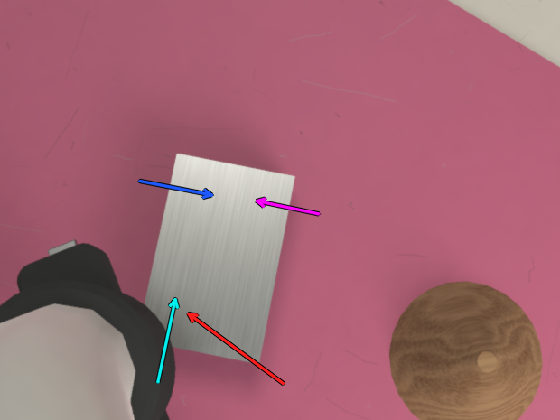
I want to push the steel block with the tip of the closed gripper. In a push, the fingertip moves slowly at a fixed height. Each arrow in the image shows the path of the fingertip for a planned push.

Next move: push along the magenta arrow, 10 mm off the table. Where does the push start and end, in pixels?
From [318, 213] to [256, 200]

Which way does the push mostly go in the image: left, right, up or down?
left

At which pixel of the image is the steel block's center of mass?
[218, 259]

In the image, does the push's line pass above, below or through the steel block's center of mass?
Above it

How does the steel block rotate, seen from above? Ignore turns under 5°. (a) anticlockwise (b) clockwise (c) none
a
